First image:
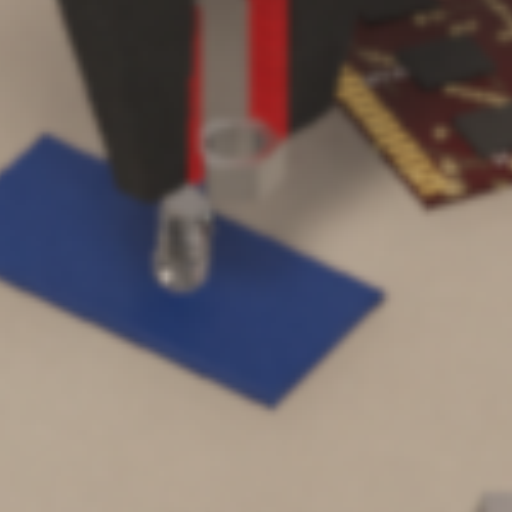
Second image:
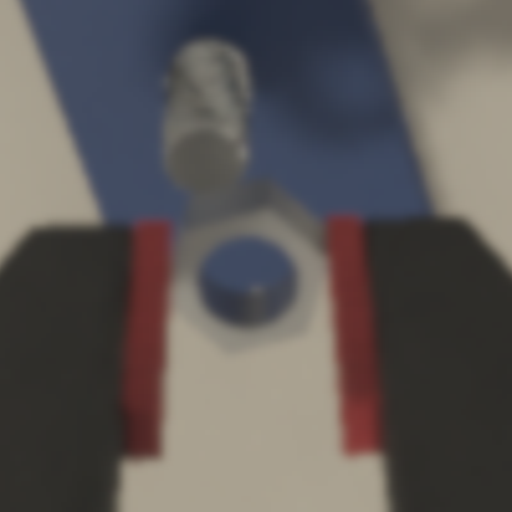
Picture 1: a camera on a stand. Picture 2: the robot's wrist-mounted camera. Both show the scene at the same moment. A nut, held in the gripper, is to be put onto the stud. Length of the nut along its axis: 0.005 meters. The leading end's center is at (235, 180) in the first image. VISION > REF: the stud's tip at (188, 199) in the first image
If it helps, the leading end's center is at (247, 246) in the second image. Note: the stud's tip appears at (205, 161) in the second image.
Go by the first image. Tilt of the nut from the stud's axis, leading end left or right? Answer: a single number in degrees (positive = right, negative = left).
6
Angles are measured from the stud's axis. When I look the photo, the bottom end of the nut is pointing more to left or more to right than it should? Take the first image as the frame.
right
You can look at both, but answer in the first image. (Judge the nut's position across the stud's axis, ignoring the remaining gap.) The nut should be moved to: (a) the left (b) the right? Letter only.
a
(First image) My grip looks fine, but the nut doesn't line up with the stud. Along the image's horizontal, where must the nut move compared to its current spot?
To the left of it.
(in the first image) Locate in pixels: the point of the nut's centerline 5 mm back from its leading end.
(234, 143)
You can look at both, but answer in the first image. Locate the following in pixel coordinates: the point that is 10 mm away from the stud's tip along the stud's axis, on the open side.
(195, 131)
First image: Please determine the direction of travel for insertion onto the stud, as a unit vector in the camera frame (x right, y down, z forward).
[-0.14, 0.83, 0.54]
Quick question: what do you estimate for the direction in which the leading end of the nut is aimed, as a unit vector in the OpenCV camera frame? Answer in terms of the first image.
[-0.04, 0.89, 0.45]
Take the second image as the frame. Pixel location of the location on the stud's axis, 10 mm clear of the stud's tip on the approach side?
(202, 248)
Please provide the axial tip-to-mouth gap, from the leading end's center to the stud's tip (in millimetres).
4.1 mm
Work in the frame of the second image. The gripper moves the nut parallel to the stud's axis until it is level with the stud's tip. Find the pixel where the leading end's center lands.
(247, 210)
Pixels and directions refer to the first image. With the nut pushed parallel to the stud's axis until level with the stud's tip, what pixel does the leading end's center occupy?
(232, 209)
